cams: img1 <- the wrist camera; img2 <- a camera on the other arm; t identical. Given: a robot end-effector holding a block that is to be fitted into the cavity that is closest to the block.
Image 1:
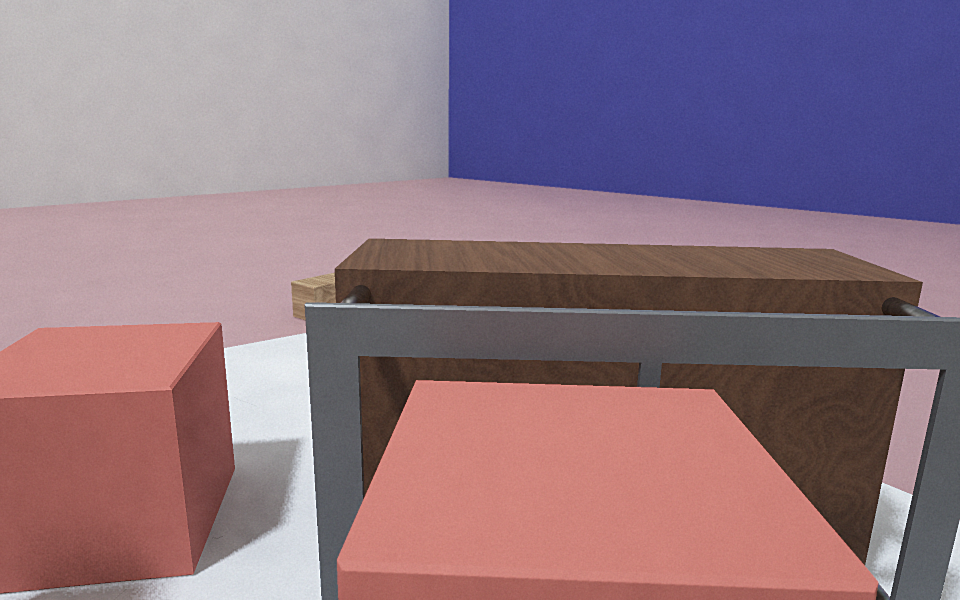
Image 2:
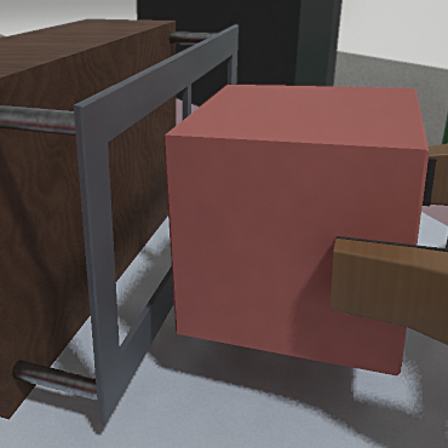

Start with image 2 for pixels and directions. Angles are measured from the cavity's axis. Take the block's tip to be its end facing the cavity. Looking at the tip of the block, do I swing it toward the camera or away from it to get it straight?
Toward
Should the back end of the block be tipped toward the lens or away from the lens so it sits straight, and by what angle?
Away from the lens, 2.6°
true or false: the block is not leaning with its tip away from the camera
false
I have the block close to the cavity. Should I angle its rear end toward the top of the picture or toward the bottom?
Bottom
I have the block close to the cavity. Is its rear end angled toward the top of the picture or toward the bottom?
Top
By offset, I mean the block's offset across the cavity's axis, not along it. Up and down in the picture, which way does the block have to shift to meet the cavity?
Down
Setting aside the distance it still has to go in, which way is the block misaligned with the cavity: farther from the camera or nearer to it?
Farther
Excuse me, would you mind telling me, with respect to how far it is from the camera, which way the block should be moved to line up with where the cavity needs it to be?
Nearer the camera
